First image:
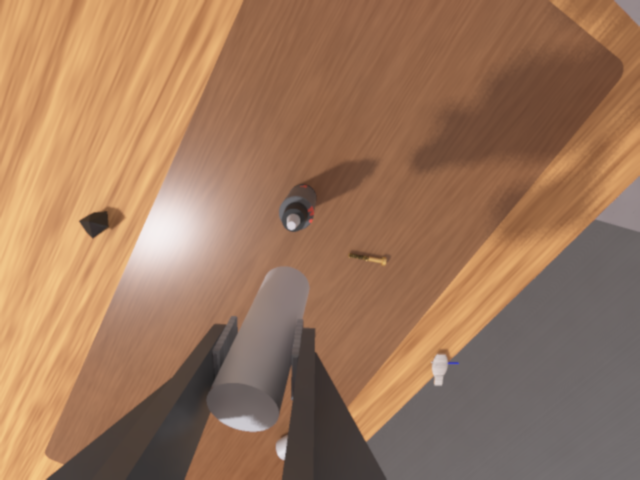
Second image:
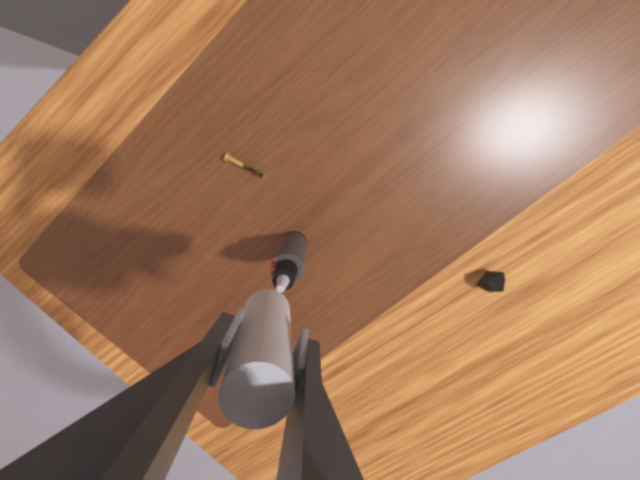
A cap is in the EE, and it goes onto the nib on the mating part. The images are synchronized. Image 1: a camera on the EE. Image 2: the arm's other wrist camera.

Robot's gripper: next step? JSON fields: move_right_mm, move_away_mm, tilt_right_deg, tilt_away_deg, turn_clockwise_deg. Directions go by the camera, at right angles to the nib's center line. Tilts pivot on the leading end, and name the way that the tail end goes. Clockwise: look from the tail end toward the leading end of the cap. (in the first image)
{"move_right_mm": -6.3, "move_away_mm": -10.8, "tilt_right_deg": 2, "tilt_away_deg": -10, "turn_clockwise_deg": 0}
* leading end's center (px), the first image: (286, 285)
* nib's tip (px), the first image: (291, 225)
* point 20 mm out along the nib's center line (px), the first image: (286, 237)
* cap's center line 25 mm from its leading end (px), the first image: (270, 330)
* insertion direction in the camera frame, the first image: [0.02, -0.31, 0.95]
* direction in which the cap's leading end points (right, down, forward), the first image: [0.12, -0.45, 0.89]
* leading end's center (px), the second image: (267, 310)
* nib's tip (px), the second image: (280, 288)
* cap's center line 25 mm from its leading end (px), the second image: (263, 341)
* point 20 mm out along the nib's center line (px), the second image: (274, 307)
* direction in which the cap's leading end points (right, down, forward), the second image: [-0.12, -0.18, 0.98]
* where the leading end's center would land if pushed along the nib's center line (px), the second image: (281, 268)
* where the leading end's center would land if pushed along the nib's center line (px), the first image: (296, 248)
